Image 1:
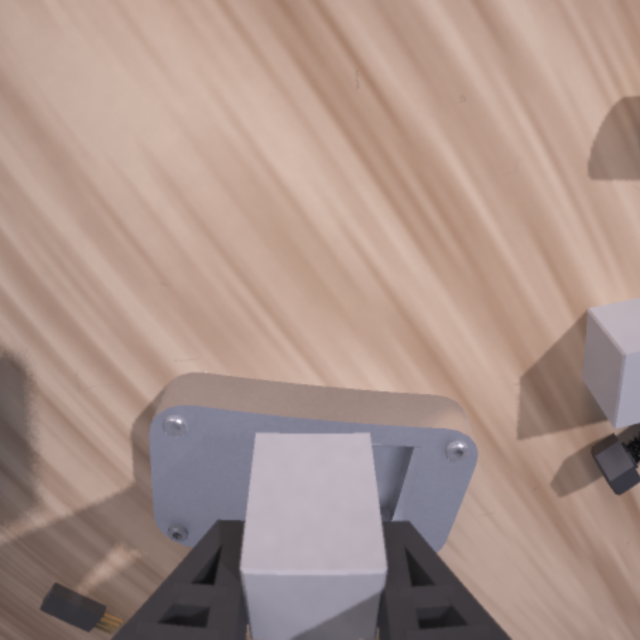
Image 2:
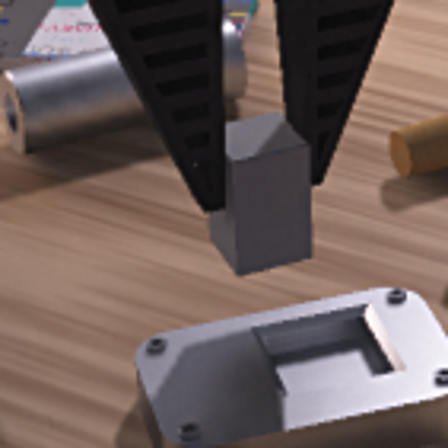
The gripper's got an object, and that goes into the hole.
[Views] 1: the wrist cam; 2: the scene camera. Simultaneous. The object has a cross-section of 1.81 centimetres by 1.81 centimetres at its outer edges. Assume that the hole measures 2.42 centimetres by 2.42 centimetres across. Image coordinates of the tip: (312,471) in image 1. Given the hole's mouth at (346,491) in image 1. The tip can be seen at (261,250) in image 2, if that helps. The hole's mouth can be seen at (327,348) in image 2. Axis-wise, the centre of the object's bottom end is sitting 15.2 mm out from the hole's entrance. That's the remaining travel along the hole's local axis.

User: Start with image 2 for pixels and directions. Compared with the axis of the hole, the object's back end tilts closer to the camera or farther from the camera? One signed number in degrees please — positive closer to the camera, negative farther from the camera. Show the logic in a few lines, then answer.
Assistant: Tip at (261,250)
20 mm back along its center line: (257,169)
If it were straight, that would be at (256,169)
The difference has a component of 0.3 px farther from the camera
At about 2.21 px/mm, that's 0.3 / 2.21 = 0.1 mm
Its back end leans asin(0.1 / 20) = 0° that way
Final answer: 0
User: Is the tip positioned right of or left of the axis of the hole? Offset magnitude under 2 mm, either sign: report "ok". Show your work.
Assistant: Tip at (261,250), hole at (327,348)
Gap along the axis ≈ 15.2 mm
Pushed straight in, it lands at (264,309)
Its miss has a component of 61.6 px left
Scale that way ≈ 4.48 px/mm
Offset = 61.6 / 4.48 = 13.7 mm
Final answer: left
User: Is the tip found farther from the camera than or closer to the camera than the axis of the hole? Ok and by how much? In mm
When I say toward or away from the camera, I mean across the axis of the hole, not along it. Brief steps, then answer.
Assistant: Image 2: tip at (261,250), hole at (327,348)
Image 1: tip at (312,471), hole at (346,491)
Let g be the gap along the axis, d the offset away from image 2's camera, and s the offset to the right in image 2
s ≈ -13.8 mm
In image 2 it looks 21.8 mm out along the axis: 0.84 g + 0.54 d + 0.01 s = 21.8
In image 1 it looks -3.6 mm out along the axis: 0.72 g - 0.63 d + 0.29 s = -3.6
Solving: g = 15.3 mm, d = 16.8 mm
Final answer: farther, 16.8 mm
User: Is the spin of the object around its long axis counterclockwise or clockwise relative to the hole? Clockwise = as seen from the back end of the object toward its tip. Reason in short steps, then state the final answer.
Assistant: Across its tip, its midline runs from (225,259) to (296,241)
Matched to the hole, that would run from (223,257) to (297,243)
So it's rolled about 7° counterclockwise
Final answer: counterclockwise
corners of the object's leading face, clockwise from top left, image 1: (259,433), (366,433), (361,505), (263,504)
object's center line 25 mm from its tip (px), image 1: (313,592)
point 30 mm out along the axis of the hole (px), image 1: (352,609)
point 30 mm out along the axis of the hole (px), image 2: (322,225)
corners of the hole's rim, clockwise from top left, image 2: (261,330), (364,308), (397,366), (289,390)
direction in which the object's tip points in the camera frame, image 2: [0.03, 0.96, 0.27]
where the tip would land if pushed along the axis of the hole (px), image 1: (313,416)
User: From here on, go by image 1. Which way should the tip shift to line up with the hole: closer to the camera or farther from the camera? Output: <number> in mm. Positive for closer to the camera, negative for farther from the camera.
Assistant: -20.9
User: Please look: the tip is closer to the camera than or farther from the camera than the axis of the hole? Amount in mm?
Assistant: closer, 20.9 mm
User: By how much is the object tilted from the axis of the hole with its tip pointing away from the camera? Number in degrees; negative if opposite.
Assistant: 0
